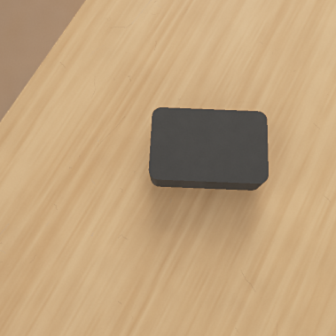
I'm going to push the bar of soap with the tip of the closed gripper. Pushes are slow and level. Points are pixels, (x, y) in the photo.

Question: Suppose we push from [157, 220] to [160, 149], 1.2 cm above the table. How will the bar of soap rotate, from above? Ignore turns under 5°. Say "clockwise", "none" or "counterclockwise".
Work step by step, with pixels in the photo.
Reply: In the photo, it goes mostly up.
The center of mass is at [207, 149].
The push's line passes left of the center of mass.
Pushing up, left of the center of mass, turns it clockwise.
Answer: clockwise
